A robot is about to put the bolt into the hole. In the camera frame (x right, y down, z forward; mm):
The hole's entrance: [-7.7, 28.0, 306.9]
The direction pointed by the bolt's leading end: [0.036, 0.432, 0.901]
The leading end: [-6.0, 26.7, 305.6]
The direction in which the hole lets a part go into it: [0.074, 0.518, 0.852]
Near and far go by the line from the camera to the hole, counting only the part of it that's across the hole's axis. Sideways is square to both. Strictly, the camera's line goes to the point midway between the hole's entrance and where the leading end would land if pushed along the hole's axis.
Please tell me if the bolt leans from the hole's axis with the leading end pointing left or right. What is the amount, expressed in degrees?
1.0° left
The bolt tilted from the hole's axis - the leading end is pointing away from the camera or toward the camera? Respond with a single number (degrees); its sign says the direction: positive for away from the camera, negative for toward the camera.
6.0
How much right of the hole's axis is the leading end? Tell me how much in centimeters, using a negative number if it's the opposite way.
0.2
